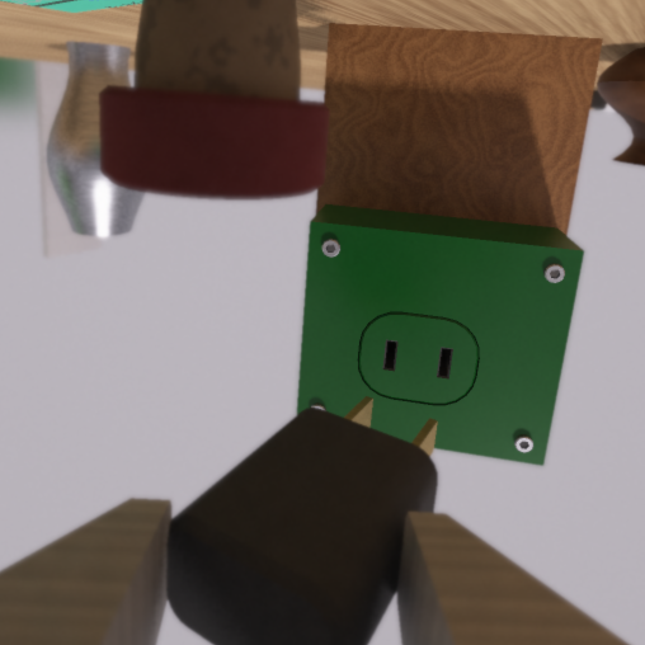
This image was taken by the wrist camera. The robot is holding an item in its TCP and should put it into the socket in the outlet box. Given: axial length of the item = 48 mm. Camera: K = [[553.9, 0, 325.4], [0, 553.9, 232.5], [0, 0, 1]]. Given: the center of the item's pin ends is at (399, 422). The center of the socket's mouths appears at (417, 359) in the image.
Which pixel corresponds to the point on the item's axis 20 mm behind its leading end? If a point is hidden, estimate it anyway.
(351, 480)
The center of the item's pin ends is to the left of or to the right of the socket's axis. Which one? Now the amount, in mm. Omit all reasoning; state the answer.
3.3 mm left
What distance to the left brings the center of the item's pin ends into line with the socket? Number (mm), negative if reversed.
-3.3
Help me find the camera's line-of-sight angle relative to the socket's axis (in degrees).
25.2
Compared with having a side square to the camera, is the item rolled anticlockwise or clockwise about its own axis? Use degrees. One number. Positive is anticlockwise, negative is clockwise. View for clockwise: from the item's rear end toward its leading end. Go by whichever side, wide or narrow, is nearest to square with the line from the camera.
+27.6
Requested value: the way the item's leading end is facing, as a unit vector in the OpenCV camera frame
[0.49, -0.16, 0.86]
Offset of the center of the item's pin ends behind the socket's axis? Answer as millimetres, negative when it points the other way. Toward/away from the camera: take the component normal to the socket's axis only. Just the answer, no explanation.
-0.4
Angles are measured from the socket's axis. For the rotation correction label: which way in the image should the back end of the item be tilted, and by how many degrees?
Right, 20.4°
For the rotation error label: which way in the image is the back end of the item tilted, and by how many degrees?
Left, 20.4°
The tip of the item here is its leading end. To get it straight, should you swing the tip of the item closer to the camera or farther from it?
closer
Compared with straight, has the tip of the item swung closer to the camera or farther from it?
farther
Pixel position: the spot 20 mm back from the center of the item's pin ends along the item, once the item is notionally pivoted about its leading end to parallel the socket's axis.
(395, 494)
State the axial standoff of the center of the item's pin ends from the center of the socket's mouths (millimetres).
28.2
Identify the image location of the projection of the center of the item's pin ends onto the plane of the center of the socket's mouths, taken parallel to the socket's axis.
(403, 356)
